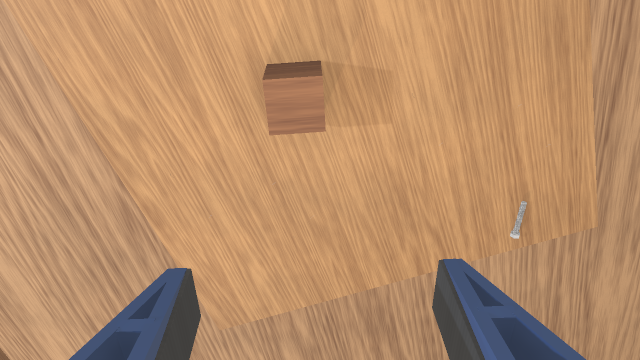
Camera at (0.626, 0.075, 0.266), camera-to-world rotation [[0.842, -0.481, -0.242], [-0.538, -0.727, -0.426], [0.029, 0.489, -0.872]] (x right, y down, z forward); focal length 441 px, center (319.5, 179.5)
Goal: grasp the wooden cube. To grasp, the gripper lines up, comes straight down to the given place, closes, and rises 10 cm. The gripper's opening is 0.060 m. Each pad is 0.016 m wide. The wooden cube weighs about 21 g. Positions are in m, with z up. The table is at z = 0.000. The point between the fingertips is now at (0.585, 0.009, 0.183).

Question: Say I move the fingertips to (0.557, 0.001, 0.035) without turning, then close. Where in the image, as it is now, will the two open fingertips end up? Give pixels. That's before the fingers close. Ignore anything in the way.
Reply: (222, 135) and (328, 132)

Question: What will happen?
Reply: The fingers miss it, and close on air.
